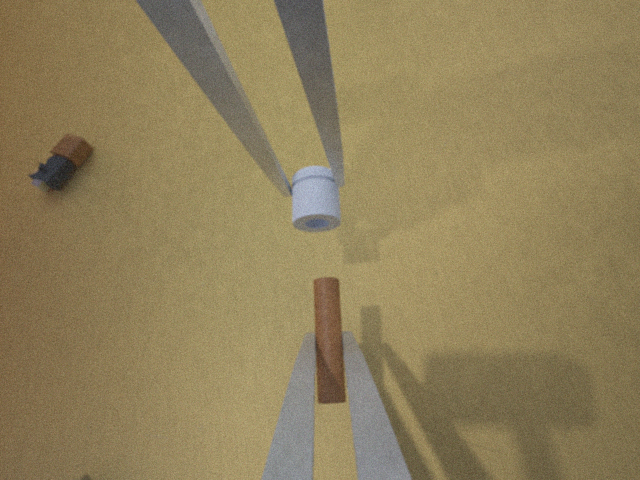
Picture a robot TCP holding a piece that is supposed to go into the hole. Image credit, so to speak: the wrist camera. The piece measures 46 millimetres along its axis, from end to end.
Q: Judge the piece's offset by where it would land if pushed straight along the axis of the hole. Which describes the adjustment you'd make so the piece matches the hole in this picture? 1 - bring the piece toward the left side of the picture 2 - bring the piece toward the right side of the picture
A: 1
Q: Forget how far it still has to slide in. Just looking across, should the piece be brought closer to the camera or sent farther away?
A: farther away
